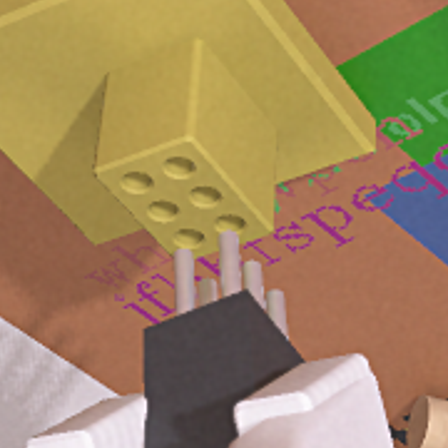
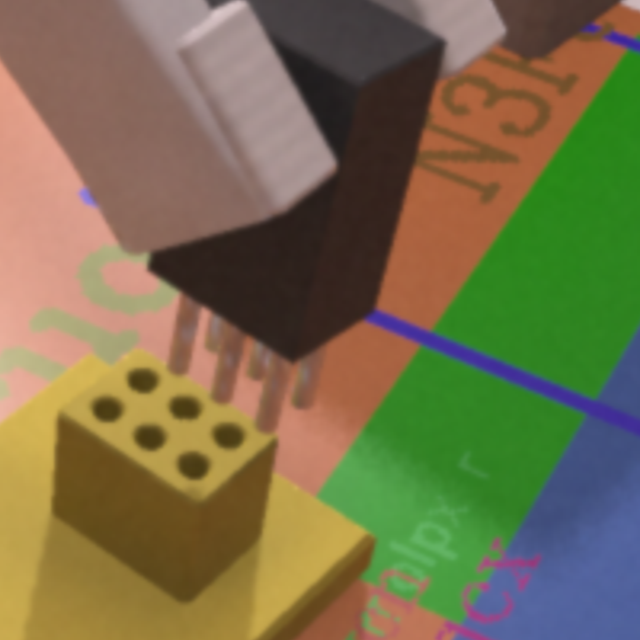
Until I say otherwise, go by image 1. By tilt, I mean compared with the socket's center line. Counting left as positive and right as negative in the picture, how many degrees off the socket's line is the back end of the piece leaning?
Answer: -5°
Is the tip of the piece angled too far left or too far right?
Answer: Too far left
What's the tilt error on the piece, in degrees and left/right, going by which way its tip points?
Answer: 5° left
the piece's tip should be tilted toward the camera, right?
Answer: yes
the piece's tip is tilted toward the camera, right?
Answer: no
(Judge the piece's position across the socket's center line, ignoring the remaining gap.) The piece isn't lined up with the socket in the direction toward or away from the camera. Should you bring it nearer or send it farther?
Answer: Nearer
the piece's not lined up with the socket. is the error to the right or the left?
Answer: to the right
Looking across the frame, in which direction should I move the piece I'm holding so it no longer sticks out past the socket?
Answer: To the left.
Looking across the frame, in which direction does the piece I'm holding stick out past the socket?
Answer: To the right.
